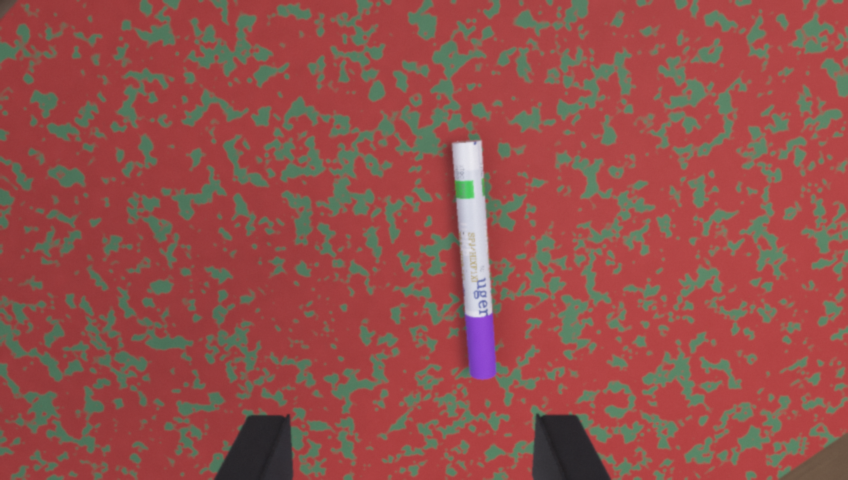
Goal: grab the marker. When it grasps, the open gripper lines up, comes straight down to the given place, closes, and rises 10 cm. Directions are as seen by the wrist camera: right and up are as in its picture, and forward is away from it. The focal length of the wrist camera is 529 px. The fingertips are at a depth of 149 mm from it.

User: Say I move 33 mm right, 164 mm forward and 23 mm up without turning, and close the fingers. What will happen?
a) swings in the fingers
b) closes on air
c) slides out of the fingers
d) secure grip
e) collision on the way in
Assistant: d

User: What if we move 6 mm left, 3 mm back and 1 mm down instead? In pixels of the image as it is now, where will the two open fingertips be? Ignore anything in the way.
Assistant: (266, 454) and (513, 453)

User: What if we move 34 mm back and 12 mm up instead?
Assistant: (252, 450) and (565, 449)

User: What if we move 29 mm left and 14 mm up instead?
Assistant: (187, 395) and (430, 395)

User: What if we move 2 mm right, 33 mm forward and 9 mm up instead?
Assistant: (320, 382) and (518, 381)

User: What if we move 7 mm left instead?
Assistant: (268, 443) and (510, 442)

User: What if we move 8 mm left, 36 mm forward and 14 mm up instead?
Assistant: (295, 364) and (490, 364)

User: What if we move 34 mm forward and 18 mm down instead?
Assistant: (316, 458) and (513, 458)
